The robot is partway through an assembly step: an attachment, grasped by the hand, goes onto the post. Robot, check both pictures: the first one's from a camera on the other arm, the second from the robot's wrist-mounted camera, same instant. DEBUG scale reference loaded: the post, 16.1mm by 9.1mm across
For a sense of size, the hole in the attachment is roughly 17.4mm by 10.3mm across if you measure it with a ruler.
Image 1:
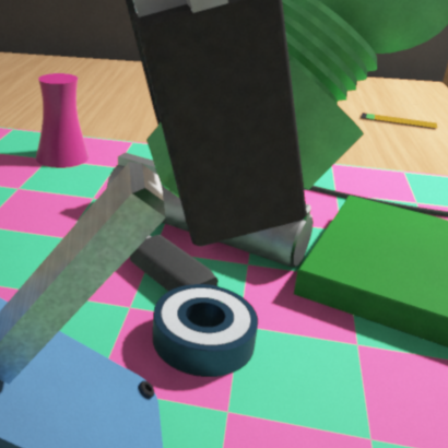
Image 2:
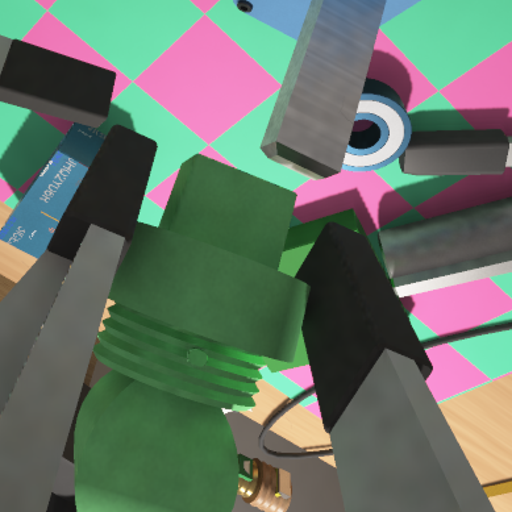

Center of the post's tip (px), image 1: (152, 181)
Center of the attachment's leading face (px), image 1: (181, 181)
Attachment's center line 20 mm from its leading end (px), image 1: (253, 101)
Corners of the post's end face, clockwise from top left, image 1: (142, 163), (159, 176), (163, 201), (145, 187)
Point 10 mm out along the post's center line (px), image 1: (183, 147)
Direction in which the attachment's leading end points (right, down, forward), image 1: [-0.64, 0.71, 0.29]
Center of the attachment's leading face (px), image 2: (237, 177)
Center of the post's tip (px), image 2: (296, 168)
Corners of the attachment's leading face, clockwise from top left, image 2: (180, 162), (196, 152), (299, 193), (271, 199)
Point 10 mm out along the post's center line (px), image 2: (282, 212)
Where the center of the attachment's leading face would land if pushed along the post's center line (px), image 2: (248, 145)
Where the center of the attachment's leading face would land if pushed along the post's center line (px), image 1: (157, 208)
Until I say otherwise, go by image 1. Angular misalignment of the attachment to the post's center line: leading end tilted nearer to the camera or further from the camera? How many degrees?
2° nearer
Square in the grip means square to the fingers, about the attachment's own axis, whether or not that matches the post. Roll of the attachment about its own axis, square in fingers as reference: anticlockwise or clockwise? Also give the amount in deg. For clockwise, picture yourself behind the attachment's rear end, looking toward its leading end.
0°
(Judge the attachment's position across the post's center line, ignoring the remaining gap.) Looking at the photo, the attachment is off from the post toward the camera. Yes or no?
Yes
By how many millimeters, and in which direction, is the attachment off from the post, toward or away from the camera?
11.1 mm toward the camera
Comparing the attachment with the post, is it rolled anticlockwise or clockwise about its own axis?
Anticlockwise
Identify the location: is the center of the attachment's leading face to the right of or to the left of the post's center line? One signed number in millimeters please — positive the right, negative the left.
4.3
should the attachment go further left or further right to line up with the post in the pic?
further left
